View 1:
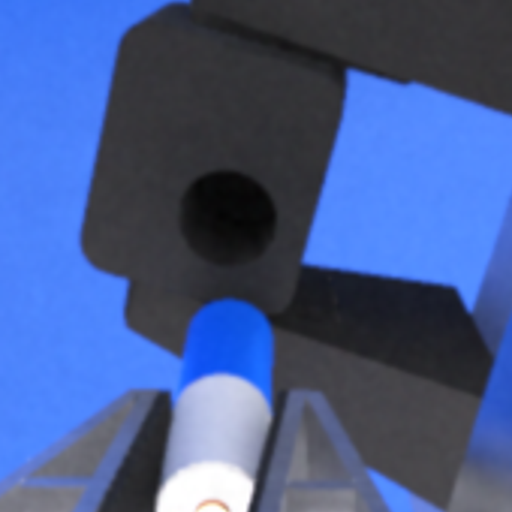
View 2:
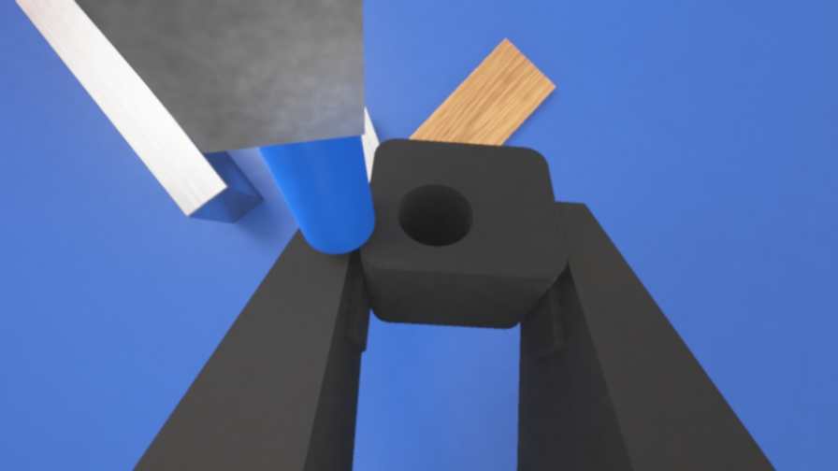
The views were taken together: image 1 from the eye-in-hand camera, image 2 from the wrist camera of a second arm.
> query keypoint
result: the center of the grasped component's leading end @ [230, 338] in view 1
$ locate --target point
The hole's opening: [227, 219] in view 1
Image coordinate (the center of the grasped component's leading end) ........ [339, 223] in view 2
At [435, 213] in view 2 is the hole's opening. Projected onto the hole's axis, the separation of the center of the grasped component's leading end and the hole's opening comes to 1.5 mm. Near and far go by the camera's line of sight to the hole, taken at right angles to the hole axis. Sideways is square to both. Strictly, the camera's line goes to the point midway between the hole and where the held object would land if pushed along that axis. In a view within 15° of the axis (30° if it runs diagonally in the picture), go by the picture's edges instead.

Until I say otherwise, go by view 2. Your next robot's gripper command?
Tilt the grasped component's back end 4° to the far side, pivoting on its tip. Shift the grasped component 0.015 m right and 0.002 m to the far side. Then guide it straight in.
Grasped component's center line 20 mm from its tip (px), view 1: [223, 405]
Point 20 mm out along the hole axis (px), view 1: [207, 267]
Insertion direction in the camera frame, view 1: [-0.04, -0.42, 0.91]
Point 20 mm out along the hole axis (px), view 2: [451, 106]
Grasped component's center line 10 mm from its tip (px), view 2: [325, 181]
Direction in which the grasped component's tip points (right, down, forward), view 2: [-0.04, 0.47, 0.88]
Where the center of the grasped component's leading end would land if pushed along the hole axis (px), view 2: [340, 228]
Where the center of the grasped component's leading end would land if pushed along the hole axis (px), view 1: [231, 334]

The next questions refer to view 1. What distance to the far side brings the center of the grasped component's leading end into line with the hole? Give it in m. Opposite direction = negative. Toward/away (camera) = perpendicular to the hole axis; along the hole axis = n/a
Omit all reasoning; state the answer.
-0.014

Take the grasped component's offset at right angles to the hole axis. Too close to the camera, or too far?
Too far.

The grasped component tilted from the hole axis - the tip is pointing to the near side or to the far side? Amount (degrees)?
0°
